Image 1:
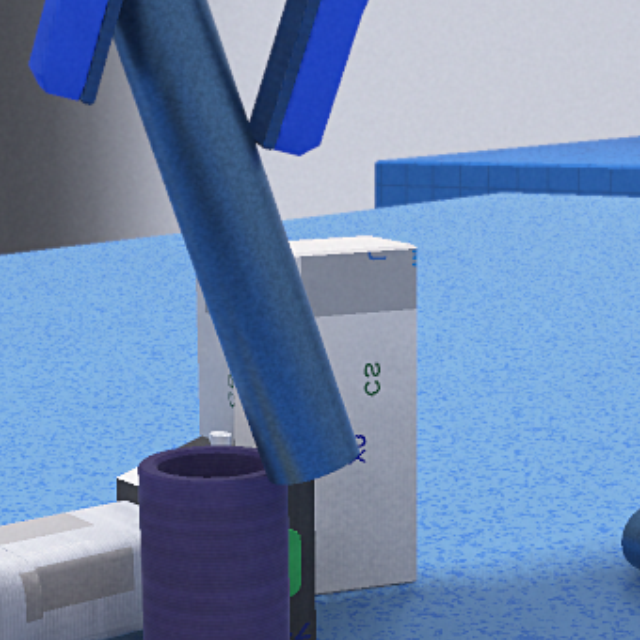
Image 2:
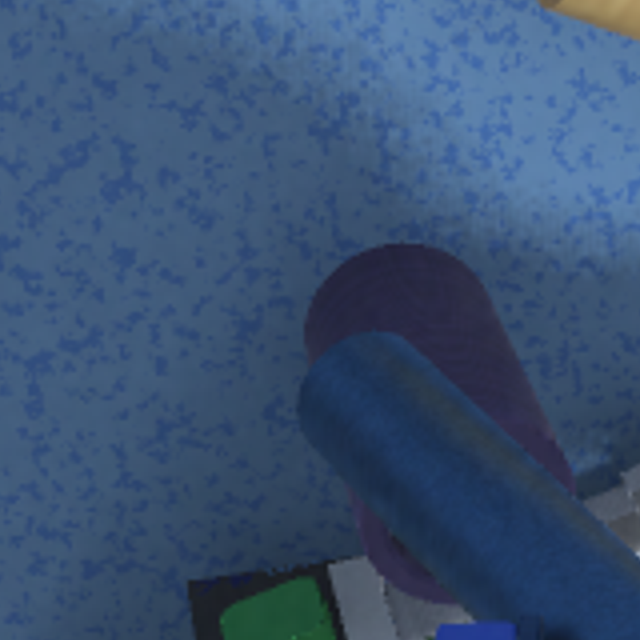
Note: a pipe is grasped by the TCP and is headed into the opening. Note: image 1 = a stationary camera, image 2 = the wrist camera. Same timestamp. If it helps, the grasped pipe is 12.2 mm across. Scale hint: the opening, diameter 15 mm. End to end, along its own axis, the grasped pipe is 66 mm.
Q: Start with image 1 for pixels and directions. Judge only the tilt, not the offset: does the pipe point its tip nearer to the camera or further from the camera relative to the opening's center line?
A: Further
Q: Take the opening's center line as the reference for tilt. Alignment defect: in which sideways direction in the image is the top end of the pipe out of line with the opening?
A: Left
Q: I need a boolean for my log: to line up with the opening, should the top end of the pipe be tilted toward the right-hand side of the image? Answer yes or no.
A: yes
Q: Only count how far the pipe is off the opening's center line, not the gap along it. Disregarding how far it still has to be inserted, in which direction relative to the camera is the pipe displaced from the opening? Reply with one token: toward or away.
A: toward
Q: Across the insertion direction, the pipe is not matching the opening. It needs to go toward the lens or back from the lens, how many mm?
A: Back from the lens, 10.1 mm.
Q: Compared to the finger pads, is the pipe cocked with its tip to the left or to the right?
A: Right
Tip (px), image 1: (313, 464)
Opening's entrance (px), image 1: (212, 462)
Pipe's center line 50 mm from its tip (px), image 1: (184, 88)
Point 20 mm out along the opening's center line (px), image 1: (208, 315)
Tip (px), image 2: (362, 396)
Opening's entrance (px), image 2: (469, 513)
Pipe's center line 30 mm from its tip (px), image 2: (537, 571)
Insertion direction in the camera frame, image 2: [-0.27, -0.54, 0.80]
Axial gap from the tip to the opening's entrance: 2.1 mm
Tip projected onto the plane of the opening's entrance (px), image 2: (359, 385)
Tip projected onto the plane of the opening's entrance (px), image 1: (313, 480)
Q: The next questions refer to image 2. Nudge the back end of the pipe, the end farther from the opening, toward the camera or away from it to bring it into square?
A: Toward the camera
